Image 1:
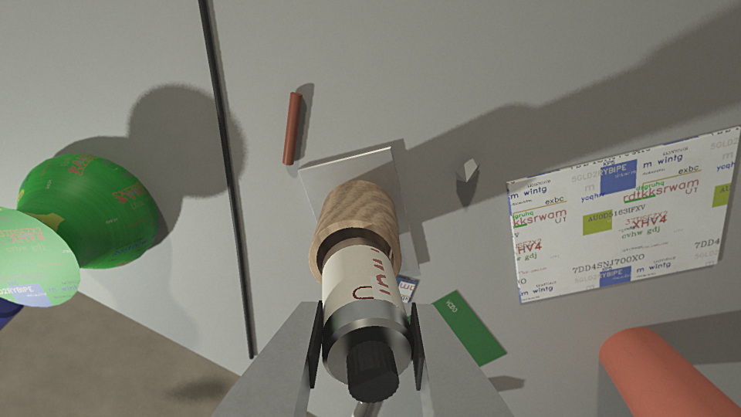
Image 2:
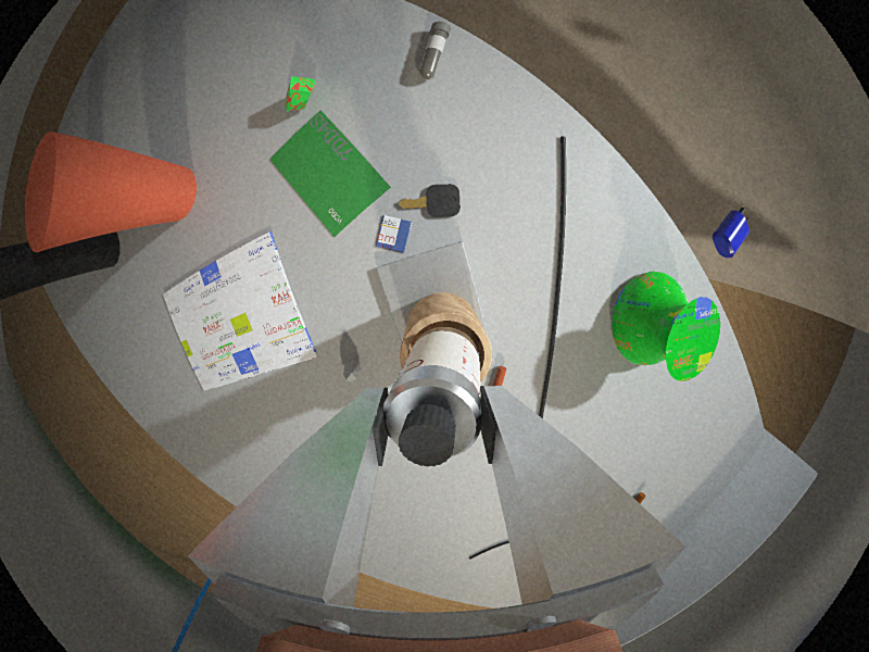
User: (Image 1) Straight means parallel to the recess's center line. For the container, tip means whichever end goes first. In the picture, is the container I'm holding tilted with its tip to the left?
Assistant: Yes

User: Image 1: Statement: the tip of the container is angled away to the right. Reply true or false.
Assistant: false

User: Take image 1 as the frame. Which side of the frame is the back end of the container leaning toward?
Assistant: Right
